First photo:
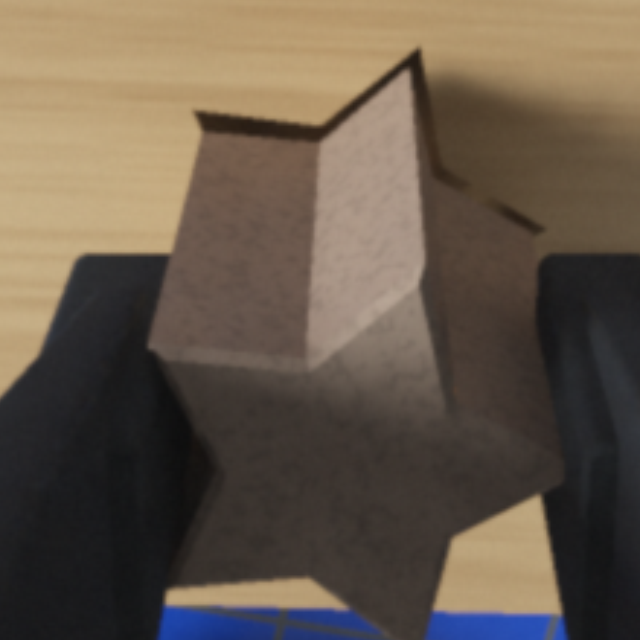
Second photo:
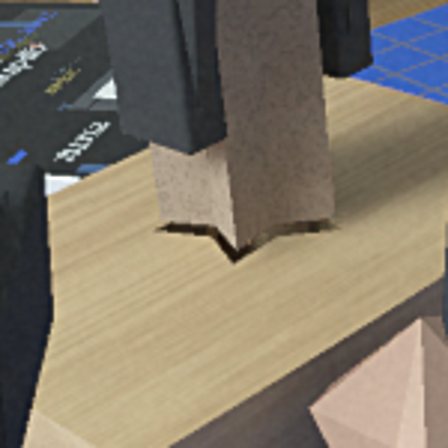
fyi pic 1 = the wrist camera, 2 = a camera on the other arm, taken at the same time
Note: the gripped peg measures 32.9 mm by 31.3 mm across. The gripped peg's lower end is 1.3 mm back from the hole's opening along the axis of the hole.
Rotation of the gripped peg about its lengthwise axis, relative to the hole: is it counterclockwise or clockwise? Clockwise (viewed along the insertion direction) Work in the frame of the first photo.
Counterclockwise

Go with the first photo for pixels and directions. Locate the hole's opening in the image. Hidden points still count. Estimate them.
(351, 224)

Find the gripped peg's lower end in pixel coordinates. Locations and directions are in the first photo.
(351, 229)

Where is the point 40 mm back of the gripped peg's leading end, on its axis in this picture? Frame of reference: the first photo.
(348, 426)

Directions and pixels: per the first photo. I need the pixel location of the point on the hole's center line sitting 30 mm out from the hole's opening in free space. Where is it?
(349, 360)

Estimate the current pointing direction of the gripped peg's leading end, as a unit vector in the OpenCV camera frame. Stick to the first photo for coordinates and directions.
[0.00, -0.38, 0.93]

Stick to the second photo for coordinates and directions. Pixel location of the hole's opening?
(252, 215)

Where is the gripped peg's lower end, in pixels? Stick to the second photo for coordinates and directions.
(251, 209)

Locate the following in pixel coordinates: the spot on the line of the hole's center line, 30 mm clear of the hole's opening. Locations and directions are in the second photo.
(235, 68)

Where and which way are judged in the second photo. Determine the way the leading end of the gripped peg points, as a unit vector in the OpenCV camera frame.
[0.10, 0.91, 0.41]

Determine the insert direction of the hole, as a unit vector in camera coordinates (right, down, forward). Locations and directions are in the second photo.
[0.10, 0.91, 0.41]

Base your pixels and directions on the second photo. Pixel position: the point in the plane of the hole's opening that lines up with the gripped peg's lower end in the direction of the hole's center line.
(252, 215)

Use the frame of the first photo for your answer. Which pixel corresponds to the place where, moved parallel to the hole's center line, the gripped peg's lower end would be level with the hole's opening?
(351, 224)

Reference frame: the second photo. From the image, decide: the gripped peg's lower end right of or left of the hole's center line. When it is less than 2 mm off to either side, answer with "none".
none

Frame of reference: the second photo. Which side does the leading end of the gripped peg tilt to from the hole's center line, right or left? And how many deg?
0°
